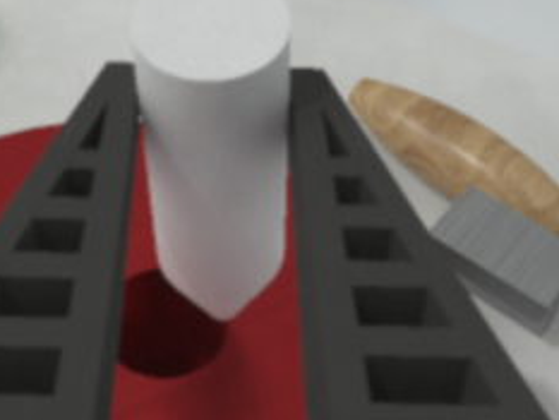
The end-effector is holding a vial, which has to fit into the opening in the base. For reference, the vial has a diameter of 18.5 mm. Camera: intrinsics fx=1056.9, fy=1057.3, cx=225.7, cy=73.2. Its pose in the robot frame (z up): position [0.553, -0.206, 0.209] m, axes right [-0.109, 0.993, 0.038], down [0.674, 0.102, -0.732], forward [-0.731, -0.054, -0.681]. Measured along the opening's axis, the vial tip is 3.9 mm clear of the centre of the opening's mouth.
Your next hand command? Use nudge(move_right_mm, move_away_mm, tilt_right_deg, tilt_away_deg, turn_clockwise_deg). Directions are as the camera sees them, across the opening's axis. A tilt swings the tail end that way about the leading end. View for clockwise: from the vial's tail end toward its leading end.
nudge(-9.2, -0.3, 3, 4, 0)

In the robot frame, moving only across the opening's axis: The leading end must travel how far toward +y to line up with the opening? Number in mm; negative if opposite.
-9

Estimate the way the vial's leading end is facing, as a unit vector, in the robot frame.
[-0.07, 0.05, -1.00]

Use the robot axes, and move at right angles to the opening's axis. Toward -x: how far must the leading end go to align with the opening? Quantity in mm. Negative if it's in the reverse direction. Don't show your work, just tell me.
-1

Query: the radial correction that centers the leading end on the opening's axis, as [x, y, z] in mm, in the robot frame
[1.2, -9.1, 0.0]
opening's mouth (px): [164, 320]
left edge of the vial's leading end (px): [208, 307]
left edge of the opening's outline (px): [99, 319]
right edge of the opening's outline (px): [229, 322]
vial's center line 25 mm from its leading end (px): [219, 213]
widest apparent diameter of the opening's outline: 130 px
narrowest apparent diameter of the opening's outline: 110 px
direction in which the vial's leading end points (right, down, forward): [0.02, 0.69, 0.73]
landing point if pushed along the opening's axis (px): [222, 320]
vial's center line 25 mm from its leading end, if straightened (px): [229, 204]
